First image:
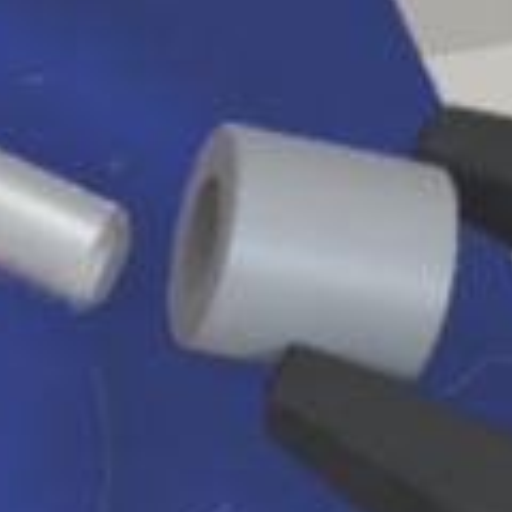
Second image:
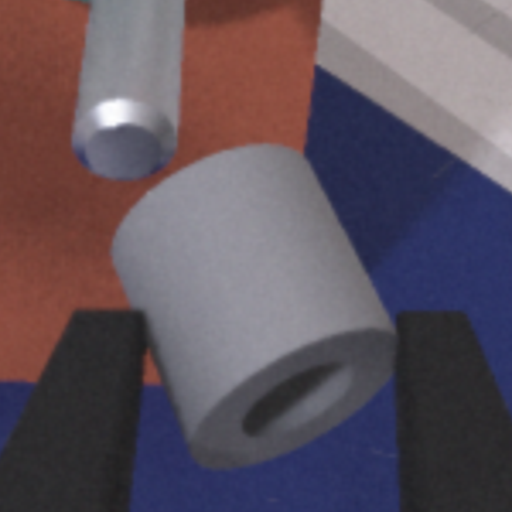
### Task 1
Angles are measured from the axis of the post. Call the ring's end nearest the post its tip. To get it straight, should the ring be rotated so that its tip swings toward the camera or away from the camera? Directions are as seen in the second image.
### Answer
Away from the camera
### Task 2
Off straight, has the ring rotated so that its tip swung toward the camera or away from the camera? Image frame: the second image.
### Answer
Toward the camera
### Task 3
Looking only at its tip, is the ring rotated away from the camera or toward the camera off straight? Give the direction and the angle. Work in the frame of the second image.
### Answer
Toward the camera, 14°
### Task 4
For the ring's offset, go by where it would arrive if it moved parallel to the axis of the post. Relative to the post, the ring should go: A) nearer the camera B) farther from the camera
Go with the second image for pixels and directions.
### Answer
A
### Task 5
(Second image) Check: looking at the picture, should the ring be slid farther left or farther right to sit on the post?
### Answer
Farther left
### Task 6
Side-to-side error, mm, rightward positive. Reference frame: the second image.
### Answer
9 mm
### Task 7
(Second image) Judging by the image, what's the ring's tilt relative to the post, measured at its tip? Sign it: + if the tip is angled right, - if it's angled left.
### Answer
-24°
